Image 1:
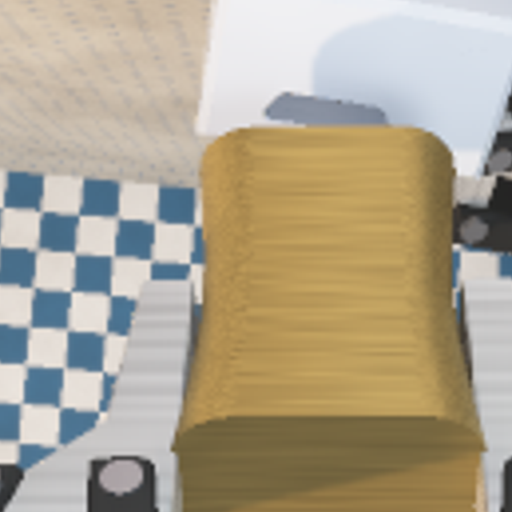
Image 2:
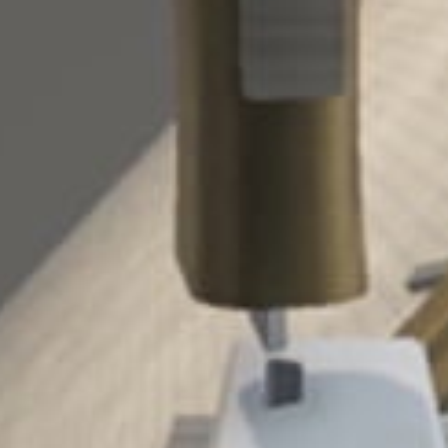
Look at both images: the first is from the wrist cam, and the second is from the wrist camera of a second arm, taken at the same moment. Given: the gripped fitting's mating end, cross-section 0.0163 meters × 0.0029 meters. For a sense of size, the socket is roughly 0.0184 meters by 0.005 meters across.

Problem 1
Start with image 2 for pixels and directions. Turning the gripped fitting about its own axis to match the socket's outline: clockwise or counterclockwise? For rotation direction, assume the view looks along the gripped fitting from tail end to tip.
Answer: clockwise
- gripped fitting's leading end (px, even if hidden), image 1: x=327, y=152
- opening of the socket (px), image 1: x=329, y=115
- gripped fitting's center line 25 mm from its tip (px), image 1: x=327, y=270
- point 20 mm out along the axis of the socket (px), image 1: x=329, y=203
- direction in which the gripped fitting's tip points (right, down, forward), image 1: [0.01, -0.68, 0.73]
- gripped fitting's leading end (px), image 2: x=267, y=333
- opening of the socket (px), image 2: x=282, y=381
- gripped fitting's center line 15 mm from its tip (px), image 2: x=265, y=217
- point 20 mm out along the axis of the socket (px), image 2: x=280, y=228
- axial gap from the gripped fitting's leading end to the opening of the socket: 6.4 mm
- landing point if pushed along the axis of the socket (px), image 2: x=268, y=381
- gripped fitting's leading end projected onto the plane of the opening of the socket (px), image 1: x=327, y=125
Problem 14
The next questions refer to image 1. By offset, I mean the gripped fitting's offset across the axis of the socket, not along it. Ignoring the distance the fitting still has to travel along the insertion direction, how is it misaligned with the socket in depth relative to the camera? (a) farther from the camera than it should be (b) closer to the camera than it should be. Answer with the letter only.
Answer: a
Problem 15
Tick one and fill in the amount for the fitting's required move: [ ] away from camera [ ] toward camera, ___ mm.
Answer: Toward camera, 1.7 mm
